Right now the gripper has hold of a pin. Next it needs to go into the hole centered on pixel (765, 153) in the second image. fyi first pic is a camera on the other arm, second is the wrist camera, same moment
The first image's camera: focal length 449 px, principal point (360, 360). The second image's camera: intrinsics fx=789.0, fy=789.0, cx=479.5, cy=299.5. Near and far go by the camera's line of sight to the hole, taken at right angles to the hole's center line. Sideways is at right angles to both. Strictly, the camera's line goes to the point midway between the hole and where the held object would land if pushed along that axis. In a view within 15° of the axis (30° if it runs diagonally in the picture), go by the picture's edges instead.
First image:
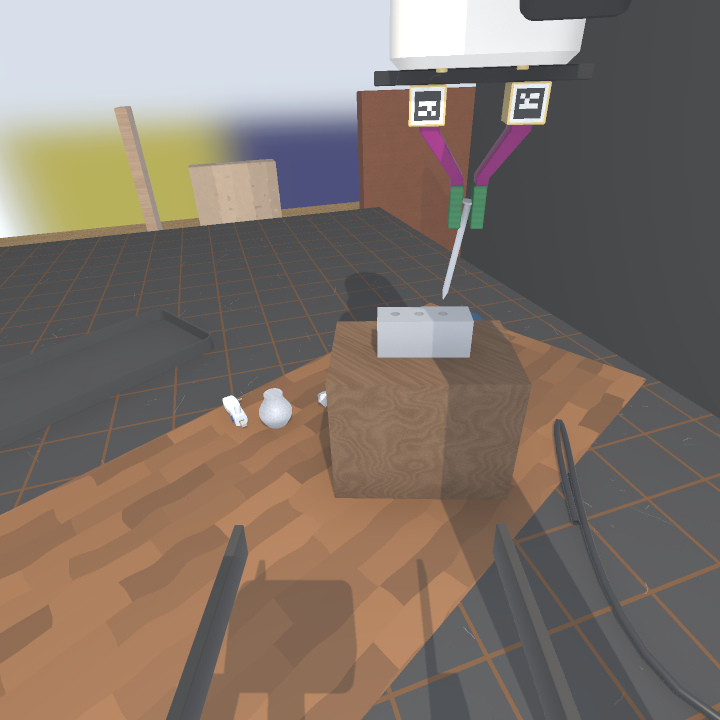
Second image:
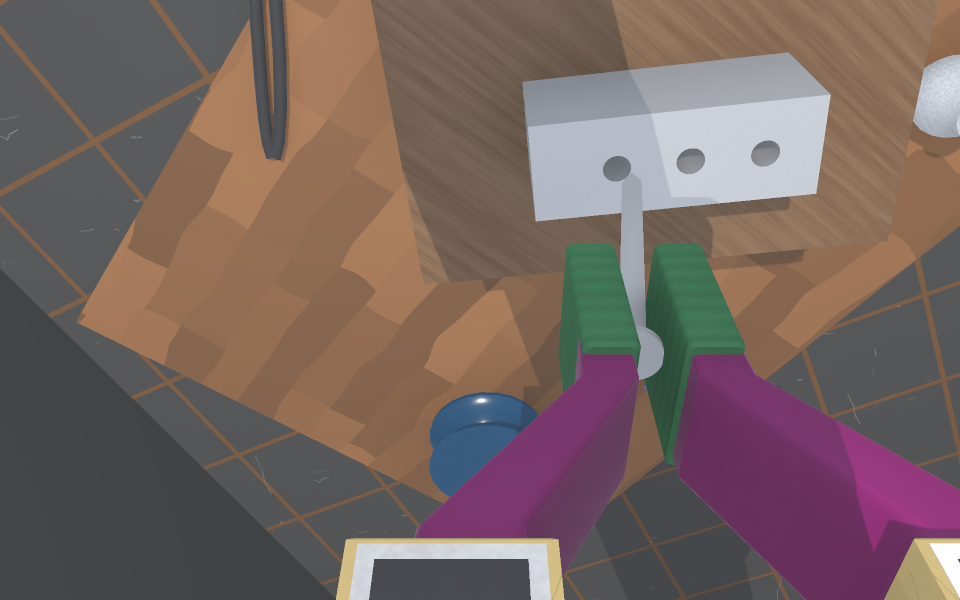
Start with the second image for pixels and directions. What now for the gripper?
Swing the pin's tail end 5.9 degrees right and 7.8 degrees away from the camera, pivoting on its tip. Move the pin 23.8 mm right and 17.0 mm away from the camera. Then slide it straight in.
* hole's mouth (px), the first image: (395, 313)
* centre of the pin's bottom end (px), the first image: (443, 299)
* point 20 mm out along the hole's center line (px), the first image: (395, 284)
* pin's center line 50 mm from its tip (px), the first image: (464, 218)
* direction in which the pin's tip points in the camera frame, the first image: [-0.12, 0.80, 0.59]
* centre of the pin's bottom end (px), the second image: (631, 173)
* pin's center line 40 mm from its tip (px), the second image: (632, 278)
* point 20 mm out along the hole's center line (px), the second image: (798, 200)
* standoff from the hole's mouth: 12.0 mm
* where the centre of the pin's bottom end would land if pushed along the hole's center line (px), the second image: (622, 147)
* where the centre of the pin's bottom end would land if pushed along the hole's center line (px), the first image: (441, 316)

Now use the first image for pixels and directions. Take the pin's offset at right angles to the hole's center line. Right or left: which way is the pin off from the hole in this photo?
It's off to the right.

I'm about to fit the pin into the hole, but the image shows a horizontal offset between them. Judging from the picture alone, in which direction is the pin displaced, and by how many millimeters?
Right, 29.2 mm.

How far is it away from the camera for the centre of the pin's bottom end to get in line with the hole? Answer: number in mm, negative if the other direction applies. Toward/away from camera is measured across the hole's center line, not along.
2.0

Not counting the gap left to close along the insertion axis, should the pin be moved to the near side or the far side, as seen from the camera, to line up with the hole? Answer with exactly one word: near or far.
far
